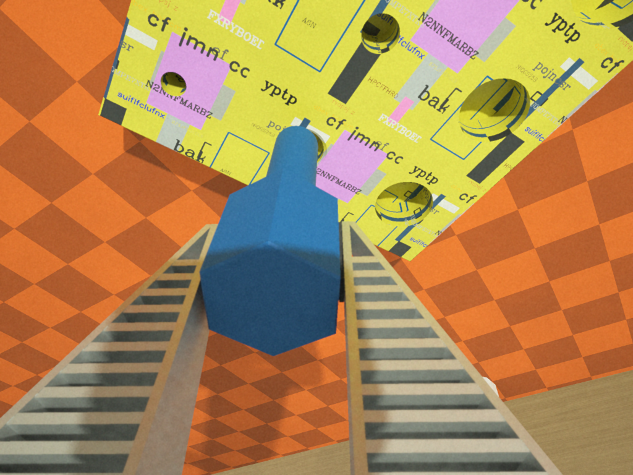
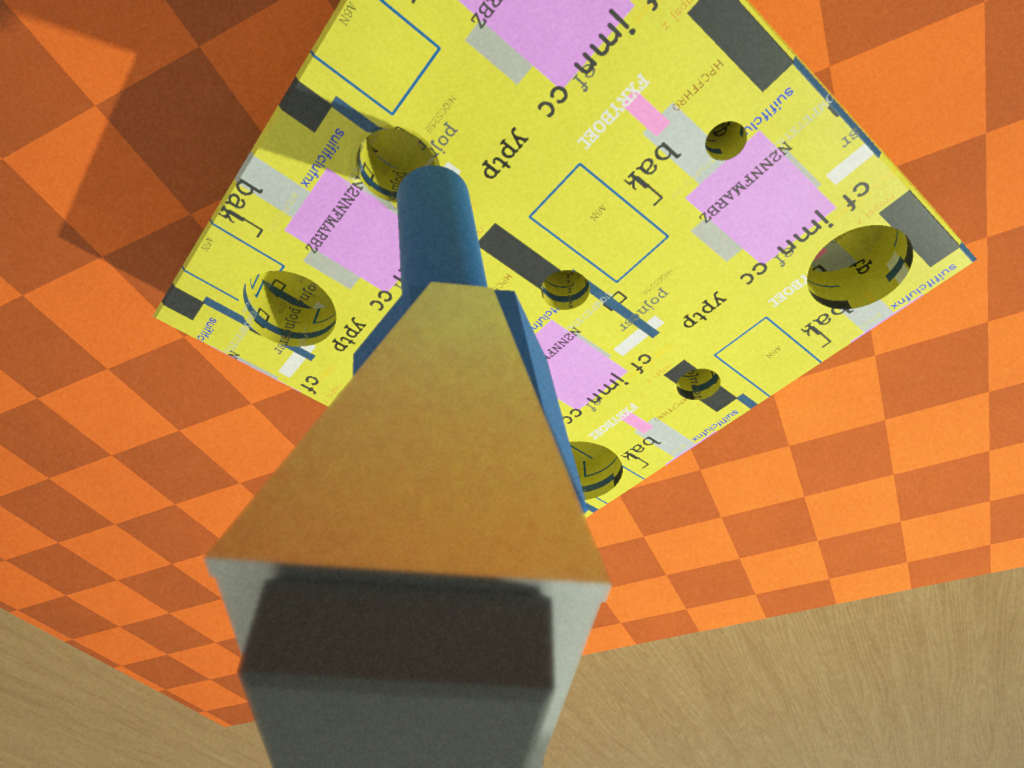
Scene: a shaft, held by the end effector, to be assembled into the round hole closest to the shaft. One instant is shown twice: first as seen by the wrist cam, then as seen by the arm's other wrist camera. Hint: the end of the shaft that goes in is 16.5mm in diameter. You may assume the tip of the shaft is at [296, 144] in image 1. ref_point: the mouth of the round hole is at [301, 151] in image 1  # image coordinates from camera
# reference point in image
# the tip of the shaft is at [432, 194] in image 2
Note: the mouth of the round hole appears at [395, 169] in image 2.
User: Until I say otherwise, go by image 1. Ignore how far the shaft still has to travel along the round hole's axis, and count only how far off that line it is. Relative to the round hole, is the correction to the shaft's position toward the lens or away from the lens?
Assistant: Away from the lens
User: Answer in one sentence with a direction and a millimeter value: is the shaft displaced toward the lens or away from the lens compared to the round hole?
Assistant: It is displaced 9.9 mm toward the lens.
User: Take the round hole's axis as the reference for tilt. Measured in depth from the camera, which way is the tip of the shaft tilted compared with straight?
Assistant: Away from the camera
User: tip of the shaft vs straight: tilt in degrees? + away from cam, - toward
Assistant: +9°
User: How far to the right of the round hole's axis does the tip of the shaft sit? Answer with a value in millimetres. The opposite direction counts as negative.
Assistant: -1.9
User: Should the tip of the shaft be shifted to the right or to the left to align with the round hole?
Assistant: right
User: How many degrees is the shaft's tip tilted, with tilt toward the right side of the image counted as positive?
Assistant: 2°
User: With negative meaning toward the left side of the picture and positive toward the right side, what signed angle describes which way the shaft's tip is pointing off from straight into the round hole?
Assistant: +2°
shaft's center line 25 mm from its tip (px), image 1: [292, 172]
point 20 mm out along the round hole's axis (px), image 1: [298, 178]
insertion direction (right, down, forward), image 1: [0.01, -0.68, 0.73]
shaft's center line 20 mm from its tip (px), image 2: [438, 241]
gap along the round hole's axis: 11.3 mm
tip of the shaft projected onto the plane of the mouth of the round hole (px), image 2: [437, 171]
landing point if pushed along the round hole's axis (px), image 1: [298, 129]
